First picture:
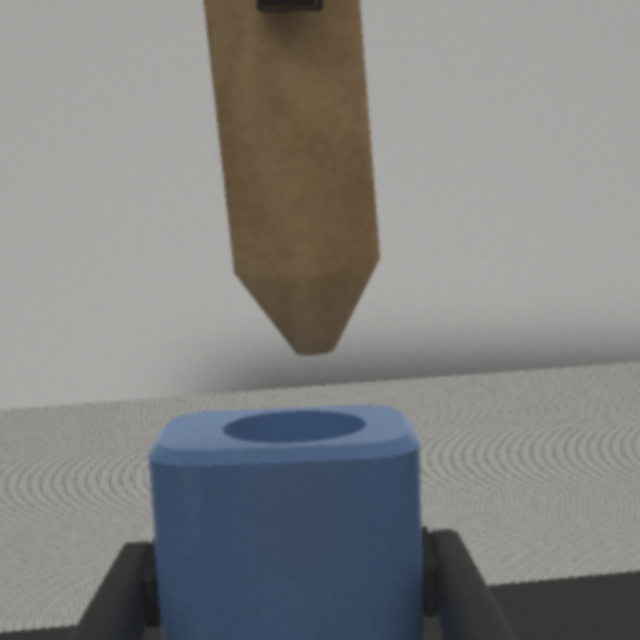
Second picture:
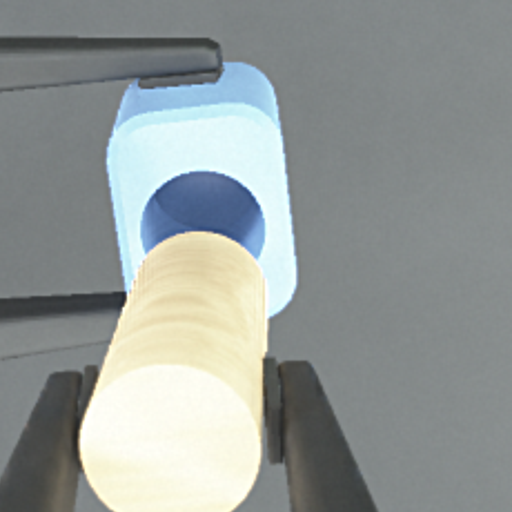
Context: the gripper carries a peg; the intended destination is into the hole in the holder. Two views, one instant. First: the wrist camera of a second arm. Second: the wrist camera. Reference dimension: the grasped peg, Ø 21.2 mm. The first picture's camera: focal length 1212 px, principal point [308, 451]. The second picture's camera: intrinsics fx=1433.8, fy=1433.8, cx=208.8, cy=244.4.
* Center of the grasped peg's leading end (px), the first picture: [315, 351]
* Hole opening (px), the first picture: [294, 425]
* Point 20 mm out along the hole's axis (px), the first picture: [288, 291]
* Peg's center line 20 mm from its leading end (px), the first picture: [302, 214]
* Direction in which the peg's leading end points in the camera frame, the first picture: [0.09, 0.96, 0.28]
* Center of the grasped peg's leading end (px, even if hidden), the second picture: [204, 272]
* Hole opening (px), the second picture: [202, 230]
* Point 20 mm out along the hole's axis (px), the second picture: [201, 271]
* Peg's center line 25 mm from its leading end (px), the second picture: [194, 323]
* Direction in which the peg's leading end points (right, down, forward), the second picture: [0.06, -0.28, 0.96]
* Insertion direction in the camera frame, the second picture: [0.01, -0.33, 0.95]
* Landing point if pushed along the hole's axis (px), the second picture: [205, 250]
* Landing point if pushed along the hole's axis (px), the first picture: [318, 424]
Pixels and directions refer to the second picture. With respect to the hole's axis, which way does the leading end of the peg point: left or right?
Right
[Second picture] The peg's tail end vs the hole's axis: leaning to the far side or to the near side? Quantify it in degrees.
3 degrees to the near side
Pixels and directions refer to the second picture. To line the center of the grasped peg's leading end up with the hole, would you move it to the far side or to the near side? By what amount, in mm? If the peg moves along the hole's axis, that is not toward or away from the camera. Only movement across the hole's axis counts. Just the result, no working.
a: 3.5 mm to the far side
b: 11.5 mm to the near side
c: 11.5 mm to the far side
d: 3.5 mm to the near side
d
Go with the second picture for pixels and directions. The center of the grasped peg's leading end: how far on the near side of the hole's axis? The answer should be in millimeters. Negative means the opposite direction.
-3.5
